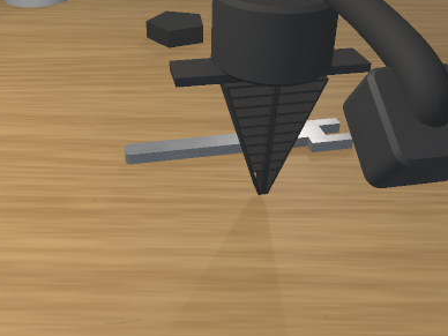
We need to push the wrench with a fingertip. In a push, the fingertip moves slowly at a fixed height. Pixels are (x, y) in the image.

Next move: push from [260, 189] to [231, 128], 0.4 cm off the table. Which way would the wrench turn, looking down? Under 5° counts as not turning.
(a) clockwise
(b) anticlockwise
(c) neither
a
